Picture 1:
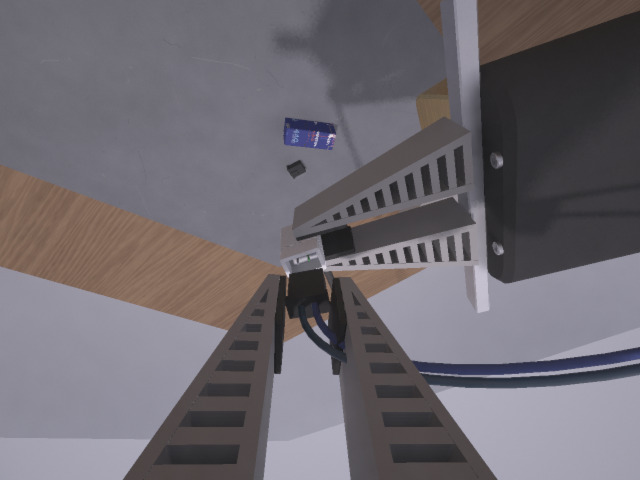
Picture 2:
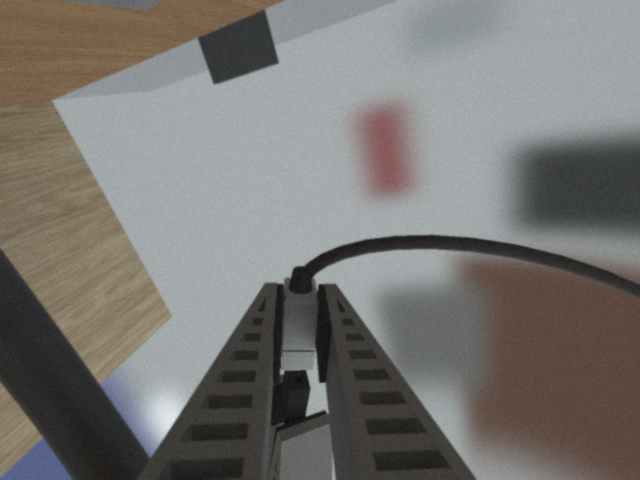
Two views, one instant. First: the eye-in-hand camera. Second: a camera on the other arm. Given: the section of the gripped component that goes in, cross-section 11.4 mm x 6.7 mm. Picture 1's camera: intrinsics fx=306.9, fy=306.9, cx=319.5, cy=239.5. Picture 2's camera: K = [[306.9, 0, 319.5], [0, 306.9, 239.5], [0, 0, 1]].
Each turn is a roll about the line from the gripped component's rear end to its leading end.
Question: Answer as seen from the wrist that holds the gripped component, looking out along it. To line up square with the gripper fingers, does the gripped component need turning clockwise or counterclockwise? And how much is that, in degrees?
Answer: clockwise, 14.7°
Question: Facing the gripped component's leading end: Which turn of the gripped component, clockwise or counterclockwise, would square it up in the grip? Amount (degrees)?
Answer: counterclockwise, 14.7°
